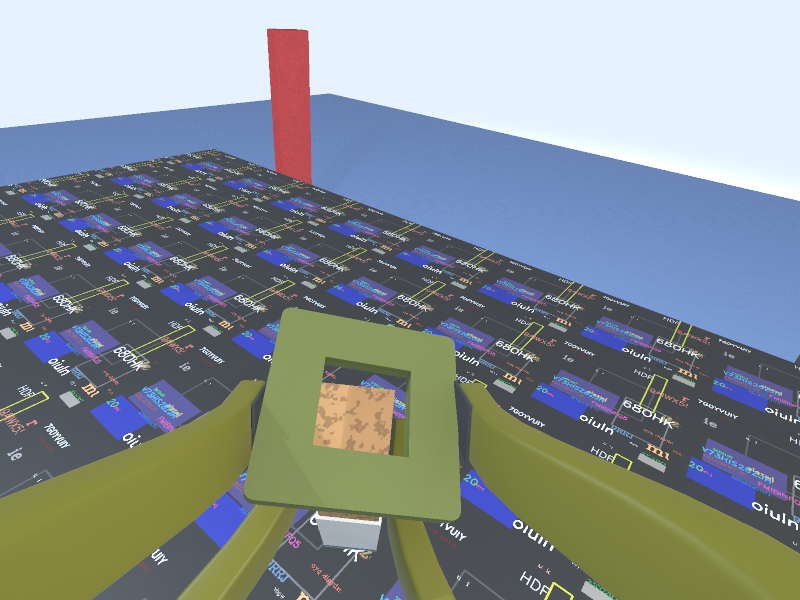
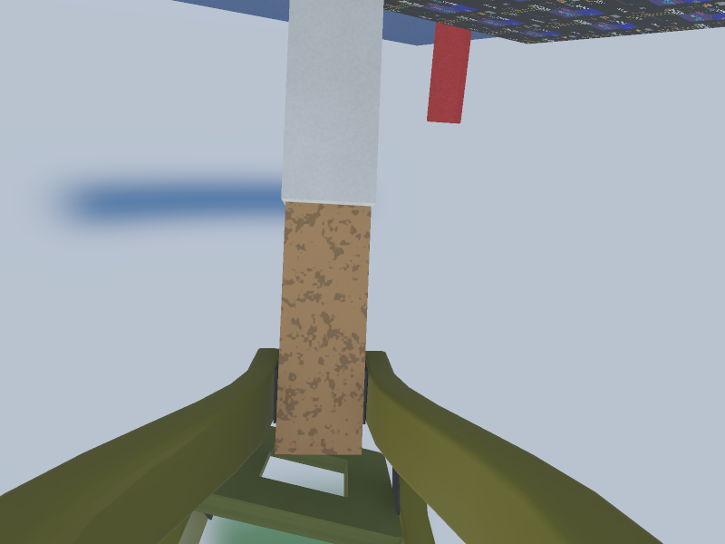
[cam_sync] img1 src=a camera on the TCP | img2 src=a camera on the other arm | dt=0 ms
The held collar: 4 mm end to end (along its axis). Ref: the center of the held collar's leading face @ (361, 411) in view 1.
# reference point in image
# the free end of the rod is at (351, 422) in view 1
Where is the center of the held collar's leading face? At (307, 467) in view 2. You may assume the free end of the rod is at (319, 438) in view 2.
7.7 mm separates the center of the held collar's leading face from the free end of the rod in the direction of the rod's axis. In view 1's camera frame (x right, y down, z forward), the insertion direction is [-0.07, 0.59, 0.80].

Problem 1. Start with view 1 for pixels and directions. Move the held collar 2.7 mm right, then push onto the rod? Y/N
No. That move goes the wrong way. Tilt the held collar's back end 12.0° left, pivoting on its leading end. Roll it 2.6° clockwise, as seen from its back end. Move the held collar 2.7 mm left. Then guide it straight on.
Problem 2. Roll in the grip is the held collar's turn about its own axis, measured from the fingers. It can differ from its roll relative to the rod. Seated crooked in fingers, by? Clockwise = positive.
+3.4°
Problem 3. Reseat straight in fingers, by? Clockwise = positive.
-3.4°
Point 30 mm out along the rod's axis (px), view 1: (349, 367)
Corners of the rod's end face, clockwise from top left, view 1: (317, 381), (394, 390), (387, 468), (302, 459)
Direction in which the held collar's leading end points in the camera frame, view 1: [-0.28, 0.55, 0.78]
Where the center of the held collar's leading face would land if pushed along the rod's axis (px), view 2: (308, 438)
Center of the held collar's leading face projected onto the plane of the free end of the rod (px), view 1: (361, 423)
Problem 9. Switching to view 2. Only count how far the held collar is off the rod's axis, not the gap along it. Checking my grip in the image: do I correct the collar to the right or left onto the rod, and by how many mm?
Right, 2.7 mm
